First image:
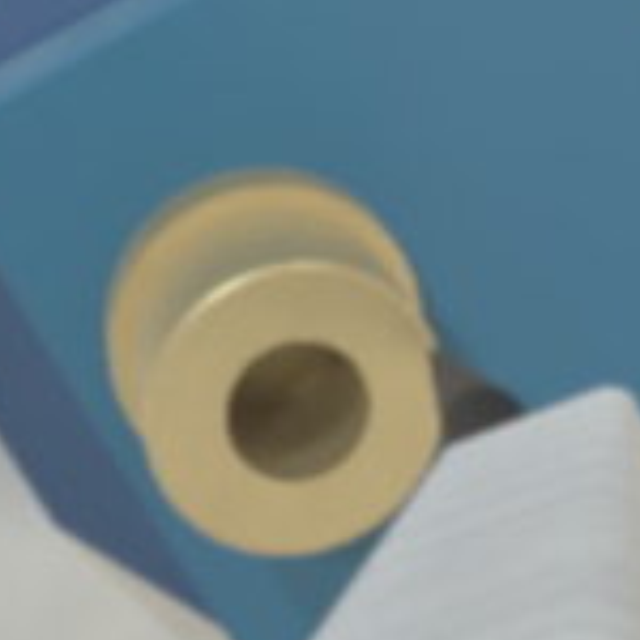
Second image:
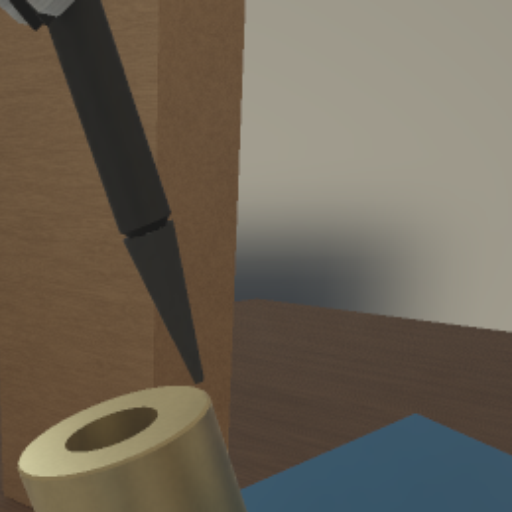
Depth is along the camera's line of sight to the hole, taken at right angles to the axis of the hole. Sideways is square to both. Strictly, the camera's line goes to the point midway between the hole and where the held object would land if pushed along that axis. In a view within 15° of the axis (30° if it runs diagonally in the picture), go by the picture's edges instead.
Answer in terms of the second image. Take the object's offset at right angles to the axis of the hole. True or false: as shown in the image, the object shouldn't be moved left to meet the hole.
False

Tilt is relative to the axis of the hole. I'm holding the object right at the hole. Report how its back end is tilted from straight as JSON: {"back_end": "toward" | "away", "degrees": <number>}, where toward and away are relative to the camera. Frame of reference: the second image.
{"back_end": "away", "degrees": 3}

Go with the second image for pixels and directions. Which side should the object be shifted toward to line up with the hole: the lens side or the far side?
the lens side

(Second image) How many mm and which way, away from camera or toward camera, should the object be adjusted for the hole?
1 mm toward the camera.
